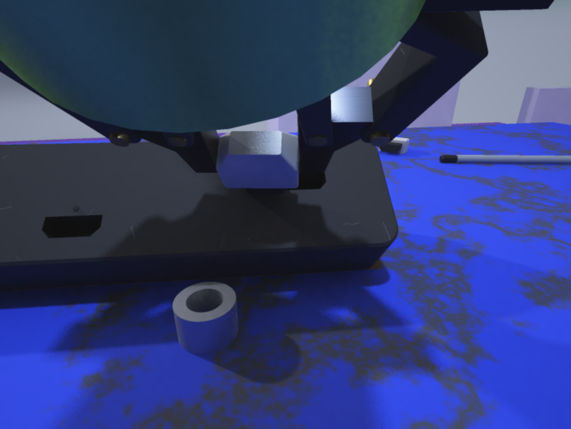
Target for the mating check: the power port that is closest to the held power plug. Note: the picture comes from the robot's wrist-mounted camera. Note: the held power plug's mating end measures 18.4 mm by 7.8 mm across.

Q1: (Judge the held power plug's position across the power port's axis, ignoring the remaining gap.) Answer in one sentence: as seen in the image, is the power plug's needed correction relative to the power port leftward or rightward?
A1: Its needed correction is rightward.
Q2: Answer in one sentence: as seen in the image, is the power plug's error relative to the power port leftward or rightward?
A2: Its error is leftward.
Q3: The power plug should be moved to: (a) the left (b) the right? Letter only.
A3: b
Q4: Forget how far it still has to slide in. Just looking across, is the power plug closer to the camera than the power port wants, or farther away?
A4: closer
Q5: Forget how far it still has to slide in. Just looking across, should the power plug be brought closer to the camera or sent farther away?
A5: farther away
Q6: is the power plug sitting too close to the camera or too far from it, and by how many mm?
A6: too close to the camera, 4.4 mm
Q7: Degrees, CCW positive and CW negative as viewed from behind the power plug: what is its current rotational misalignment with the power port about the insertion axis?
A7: -6°
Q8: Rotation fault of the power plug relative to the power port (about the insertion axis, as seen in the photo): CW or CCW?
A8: CW
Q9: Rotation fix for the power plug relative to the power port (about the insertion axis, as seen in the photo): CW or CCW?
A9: CCW
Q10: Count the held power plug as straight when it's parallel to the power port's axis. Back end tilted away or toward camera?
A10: toward
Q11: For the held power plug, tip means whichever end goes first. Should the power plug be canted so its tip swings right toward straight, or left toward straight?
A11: Left
